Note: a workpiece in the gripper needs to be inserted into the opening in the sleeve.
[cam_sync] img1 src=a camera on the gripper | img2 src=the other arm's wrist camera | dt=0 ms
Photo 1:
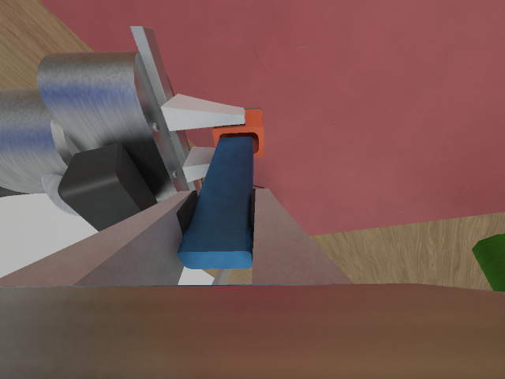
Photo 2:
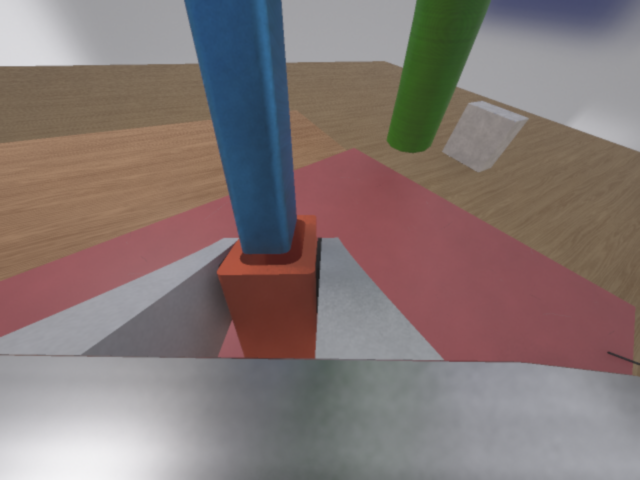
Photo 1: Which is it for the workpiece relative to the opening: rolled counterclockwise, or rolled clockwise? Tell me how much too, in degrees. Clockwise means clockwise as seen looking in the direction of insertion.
0°
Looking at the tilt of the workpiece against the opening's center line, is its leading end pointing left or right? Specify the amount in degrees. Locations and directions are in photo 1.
0°
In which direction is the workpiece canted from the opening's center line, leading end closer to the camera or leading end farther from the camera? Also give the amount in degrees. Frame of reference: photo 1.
0°
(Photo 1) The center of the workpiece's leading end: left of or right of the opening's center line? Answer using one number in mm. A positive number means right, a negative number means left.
-1.6
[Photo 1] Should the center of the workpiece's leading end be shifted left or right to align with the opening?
Right
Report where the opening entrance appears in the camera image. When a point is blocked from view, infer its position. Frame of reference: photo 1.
(239, 144)
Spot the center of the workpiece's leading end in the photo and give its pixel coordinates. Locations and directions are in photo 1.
(236, 145)
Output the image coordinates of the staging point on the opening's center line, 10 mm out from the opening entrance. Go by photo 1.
(238, 151)
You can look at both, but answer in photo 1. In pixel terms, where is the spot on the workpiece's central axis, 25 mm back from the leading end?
(233, 165)
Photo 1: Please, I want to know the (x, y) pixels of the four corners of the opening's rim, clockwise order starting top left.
(217, 133), (258, 131), (259, 153), (221, 155)
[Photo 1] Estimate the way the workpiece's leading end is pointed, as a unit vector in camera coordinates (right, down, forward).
[0.01, -0.66, 0.75]
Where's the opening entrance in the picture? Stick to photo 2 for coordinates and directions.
(277, 237)
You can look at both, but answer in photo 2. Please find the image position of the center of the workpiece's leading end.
(273, 231)
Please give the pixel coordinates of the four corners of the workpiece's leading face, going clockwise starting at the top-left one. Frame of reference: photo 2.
(261, 215), (297, 215), (289, 253), (239, 254)
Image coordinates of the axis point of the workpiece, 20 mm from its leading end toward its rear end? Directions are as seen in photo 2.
(263, 158)
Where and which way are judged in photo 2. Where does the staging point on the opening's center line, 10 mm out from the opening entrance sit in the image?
(273, 206)
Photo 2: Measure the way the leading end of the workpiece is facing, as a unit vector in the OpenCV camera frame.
[0.01, 0.87, 0.50]
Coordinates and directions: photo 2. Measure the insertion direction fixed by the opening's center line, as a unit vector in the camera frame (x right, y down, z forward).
[0.01, 0.87, 0.50]
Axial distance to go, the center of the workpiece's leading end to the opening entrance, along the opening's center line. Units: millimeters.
2.9 mm
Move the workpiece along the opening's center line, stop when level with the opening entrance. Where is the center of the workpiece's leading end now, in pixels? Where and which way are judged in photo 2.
(274, 240)
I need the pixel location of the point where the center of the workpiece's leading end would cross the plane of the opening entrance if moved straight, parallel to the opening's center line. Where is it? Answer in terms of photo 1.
(236, 143)
